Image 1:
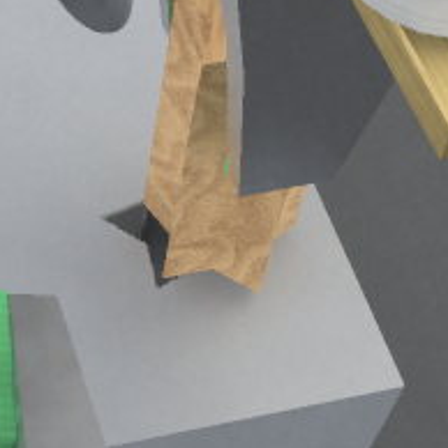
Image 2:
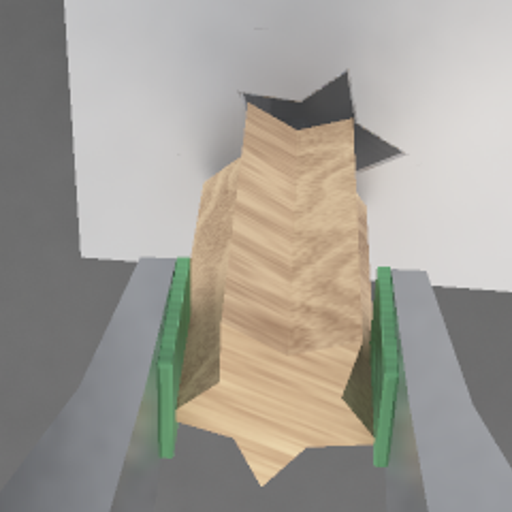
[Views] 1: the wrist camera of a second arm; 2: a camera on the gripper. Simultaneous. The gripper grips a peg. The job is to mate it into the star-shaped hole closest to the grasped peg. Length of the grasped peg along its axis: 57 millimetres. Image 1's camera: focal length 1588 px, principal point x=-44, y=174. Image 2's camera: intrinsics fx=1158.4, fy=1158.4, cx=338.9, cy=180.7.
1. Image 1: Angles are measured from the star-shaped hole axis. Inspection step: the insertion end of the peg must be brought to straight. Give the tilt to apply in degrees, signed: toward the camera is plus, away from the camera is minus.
-2°

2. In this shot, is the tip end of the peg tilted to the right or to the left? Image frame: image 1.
It's tilted to the right.

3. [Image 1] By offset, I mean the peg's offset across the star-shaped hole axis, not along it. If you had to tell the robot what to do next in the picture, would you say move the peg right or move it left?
I'd say move it left.

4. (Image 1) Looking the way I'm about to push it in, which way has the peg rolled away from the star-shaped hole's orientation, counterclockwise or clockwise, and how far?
Clockwise, 24°.

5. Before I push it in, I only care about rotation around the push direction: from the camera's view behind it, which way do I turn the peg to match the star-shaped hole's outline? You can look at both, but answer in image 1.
Counterclockwise
